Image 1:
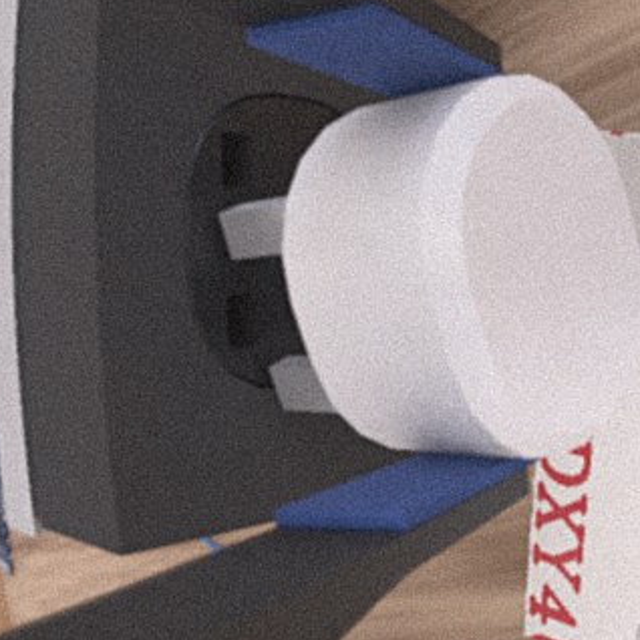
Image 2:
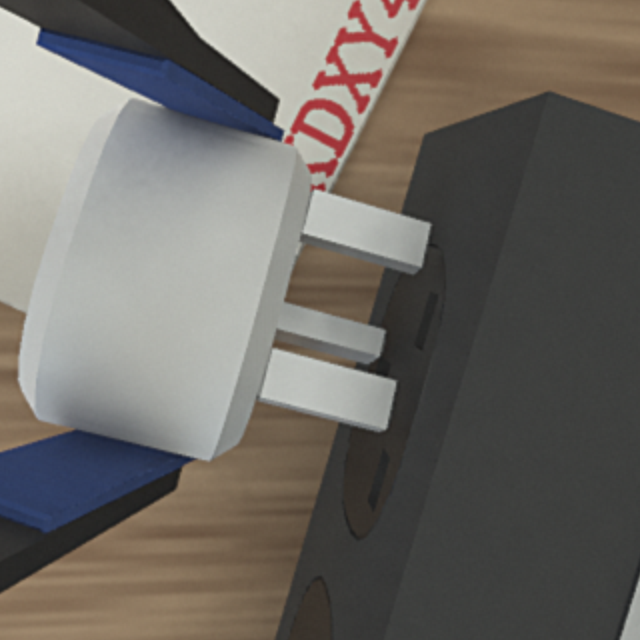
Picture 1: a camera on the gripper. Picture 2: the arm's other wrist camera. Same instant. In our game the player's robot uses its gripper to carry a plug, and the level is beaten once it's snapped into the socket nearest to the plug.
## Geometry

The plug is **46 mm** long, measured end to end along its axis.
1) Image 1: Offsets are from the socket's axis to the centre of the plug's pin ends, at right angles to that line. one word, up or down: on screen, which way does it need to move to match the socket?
up
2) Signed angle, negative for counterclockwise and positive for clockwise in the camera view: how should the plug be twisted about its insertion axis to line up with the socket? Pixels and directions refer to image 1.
19°
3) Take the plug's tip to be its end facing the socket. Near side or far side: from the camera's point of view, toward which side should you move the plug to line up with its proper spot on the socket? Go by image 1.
Near side
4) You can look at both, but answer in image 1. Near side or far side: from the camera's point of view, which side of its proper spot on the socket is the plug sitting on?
Far side
